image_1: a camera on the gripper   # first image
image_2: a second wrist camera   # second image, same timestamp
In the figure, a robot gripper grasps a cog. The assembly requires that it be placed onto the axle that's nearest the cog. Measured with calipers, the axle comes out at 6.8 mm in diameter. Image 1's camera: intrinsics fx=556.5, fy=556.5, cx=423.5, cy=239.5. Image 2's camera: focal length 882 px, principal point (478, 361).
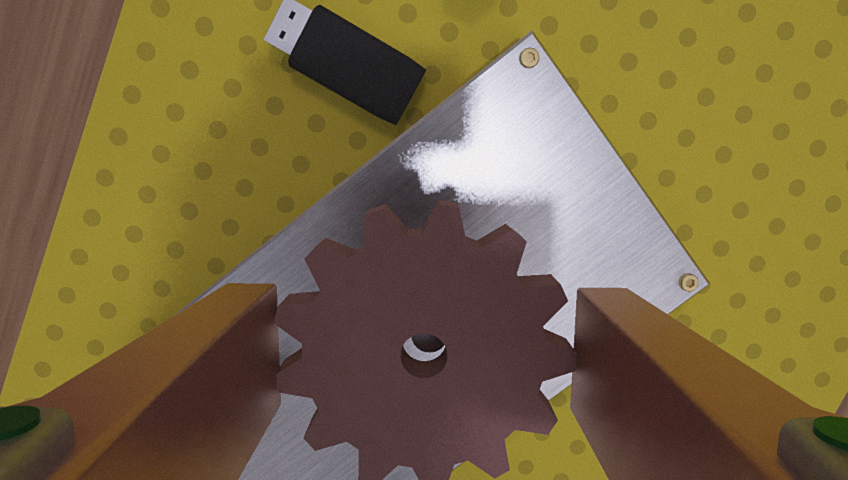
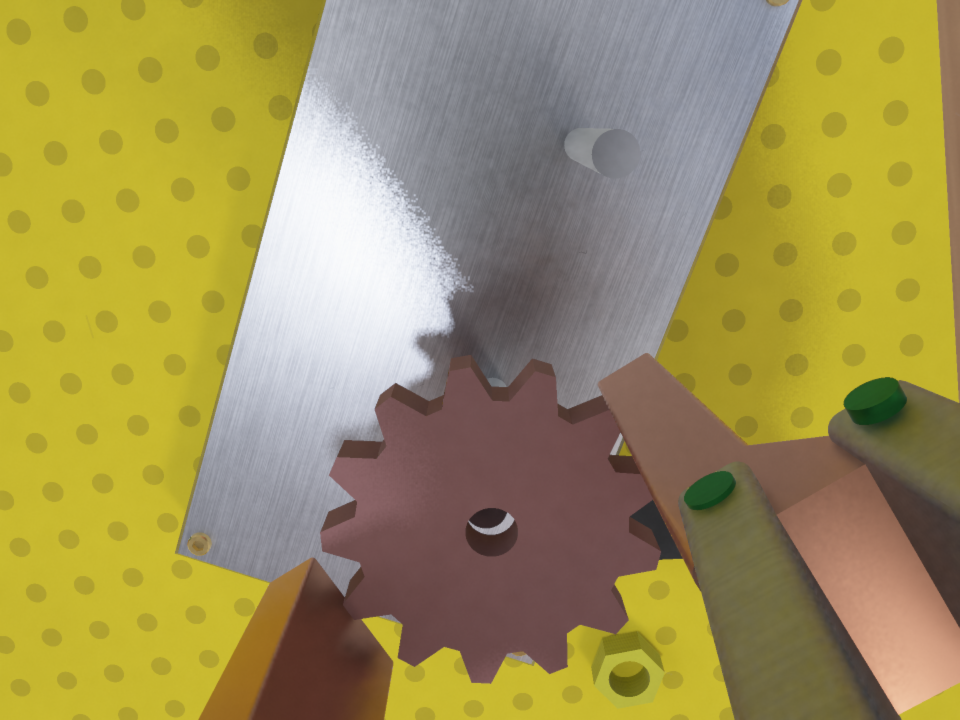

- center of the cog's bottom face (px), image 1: (424, 340)
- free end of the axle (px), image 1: (429, 334)
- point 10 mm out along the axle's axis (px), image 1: (432, 355)
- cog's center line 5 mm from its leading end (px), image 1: (424, 350)
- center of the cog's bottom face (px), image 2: (491, 511)
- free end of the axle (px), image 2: (485, 508)
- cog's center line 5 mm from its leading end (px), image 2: (491, 525)
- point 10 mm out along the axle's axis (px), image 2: (484, 537)
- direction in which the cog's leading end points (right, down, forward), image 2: [0.00, -0.24, 0.97]
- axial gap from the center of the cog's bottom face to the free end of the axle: 2.5 mm
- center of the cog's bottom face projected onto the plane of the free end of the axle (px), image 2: (491, 504)
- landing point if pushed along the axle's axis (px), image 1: (423, 335)
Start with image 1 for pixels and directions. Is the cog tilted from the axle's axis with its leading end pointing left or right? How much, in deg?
2 deg right
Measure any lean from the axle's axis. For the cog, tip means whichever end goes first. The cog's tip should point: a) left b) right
a
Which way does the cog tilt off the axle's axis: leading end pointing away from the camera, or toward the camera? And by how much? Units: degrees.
0 deg
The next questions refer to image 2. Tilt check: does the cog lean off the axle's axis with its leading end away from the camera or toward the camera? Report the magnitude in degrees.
1 deg away
